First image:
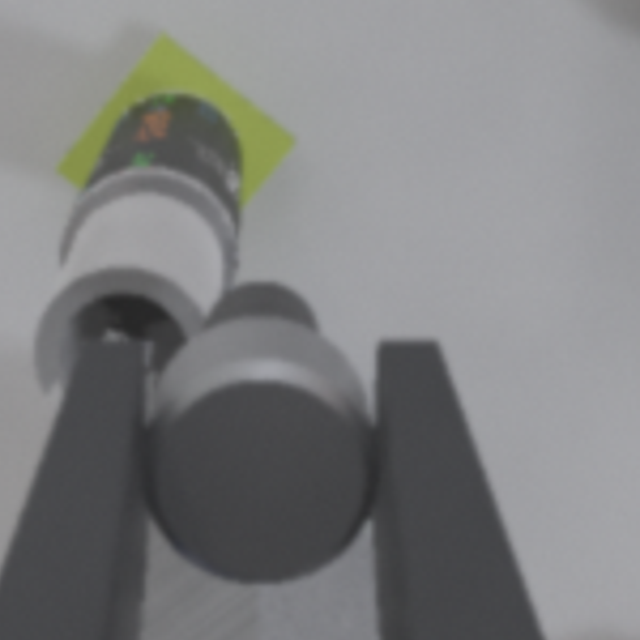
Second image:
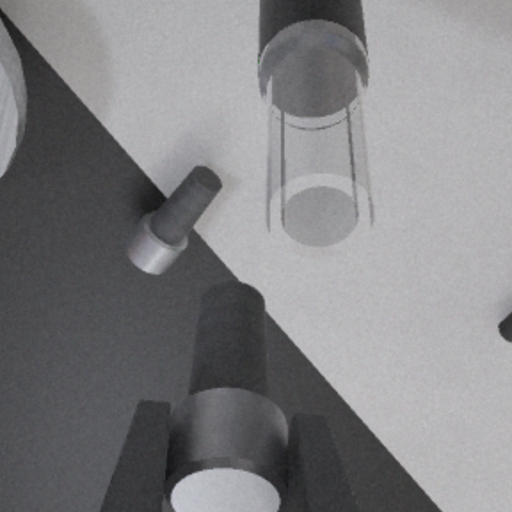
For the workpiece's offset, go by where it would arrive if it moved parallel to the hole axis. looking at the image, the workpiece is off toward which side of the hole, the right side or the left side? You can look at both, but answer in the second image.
the left side
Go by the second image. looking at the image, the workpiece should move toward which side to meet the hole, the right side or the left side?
the right side
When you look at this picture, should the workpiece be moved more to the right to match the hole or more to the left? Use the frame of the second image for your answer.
right
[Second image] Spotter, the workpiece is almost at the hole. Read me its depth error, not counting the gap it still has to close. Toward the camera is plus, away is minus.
-4.1 mm
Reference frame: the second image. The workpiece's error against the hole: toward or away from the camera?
Away
